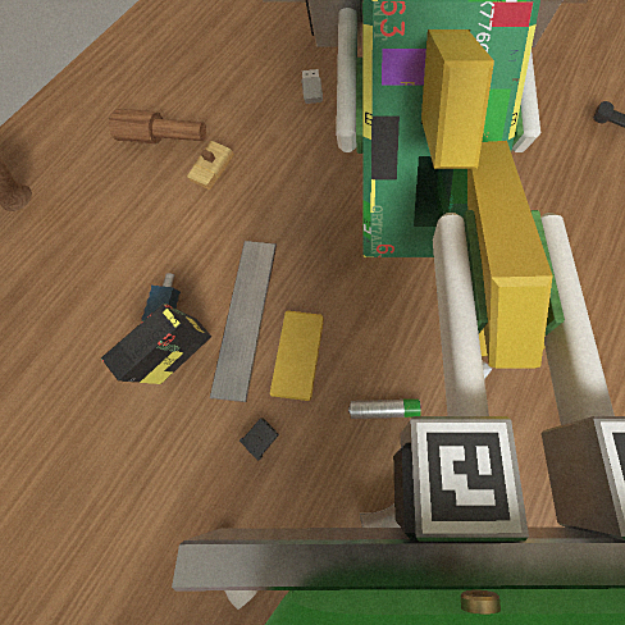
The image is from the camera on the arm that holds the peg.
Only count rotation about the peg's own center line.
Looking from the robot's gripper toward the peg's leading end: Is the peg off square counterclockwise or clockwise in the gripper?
Counterclockwise

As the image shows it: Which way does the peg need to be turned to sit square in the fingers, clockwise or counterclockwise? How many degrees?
Clockwise, 8°
